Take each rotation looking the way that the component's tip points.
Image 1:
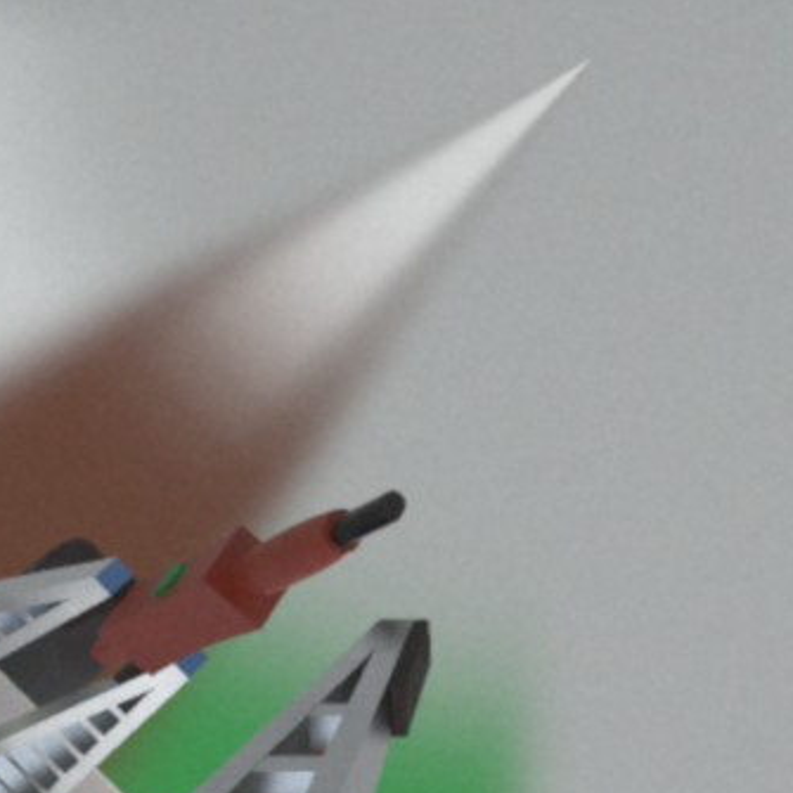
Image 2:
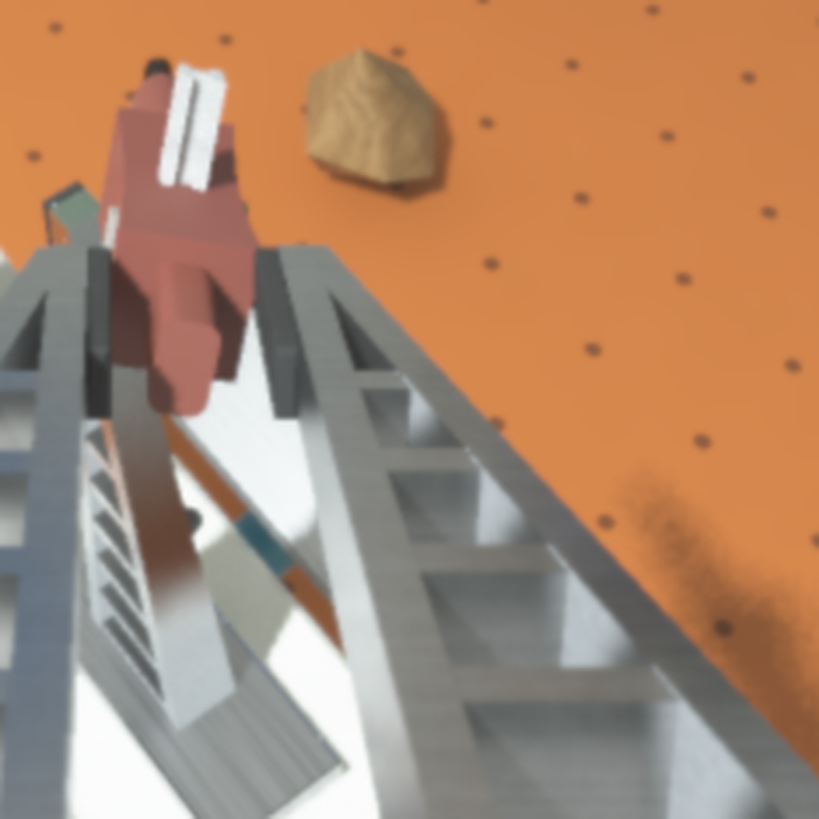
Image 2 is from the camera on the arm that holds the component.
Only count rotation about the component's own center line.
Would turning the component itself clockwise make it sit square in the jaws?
no

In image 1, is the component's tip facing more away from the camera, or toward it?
toward

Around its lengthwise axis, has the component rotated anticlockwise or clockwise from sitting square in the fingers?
clockwise
